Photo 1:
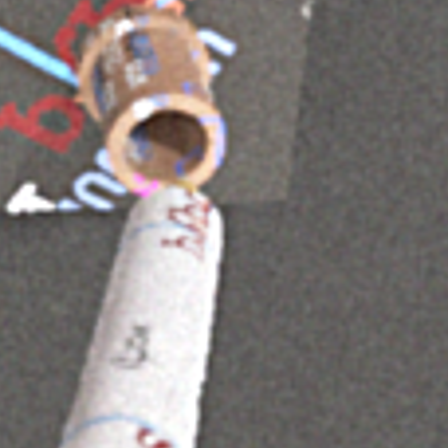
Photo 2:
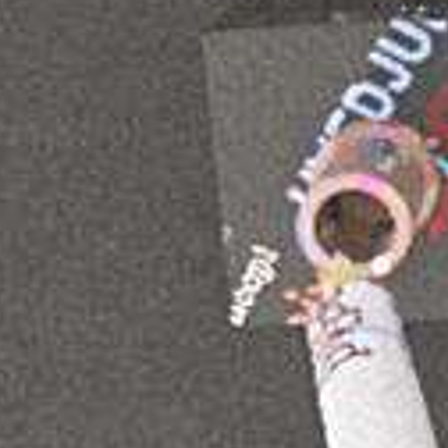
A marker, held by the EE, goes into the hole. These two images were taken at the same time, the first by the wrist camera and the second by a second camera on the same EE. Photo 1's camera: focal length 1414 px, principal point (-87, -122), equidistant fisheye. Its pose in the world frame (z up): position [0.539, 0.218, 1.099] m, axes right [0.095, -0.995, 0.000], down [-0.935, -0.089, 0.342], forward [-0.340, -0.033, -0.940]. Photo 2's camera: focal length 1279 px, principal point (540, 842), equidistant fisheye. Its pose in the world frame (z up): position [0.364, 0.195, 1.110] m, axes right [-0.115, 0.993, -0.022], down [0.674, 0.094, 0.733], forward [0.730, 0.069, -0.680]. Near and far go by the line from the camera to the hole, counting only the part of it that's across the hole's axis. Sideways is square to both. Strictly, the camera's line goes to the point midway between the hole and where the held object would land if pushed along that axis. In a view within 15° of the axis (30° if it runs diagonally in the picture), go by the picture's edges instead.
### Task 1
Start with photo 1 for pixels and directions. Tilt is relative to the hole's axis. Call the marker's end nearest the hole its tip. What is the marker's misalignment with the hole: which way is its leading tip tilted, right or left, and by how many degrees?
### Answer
Right, 11 degrees
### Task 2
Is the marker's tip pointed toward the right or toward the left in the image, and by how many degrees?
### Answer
Toward the right, 11°
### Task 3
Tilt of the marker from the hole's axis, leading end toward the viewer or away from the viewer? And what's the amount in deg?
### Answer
away, 14°
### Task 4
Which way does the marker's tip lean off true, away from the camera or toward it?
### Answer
Away
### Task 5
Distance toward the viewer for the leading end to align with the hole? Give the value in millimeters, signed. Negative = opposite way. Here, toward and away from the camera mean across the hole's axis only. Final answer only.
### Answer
-0.5
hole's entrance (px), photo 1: (166, 146)
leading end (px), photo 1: (184, 178)
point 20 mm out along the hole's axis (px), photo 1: (189, 220)
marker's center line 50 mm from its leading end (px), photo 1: (149, 346)
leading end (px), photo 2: (338, 256)
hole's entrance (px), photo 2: (353, 227)
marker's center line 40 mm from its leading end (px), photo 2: (374, 411)
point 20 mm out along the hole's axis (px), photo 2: (333, 274)
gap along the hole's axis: 10.4 mm
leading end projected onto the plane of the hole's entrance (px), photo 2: (349, 232)
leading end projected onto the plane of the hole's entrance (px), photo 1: (172, 141)
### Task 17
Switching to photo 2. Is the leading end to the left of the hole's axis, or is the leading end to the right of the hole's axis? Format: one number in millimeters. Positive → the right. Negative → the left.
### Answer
-0.4
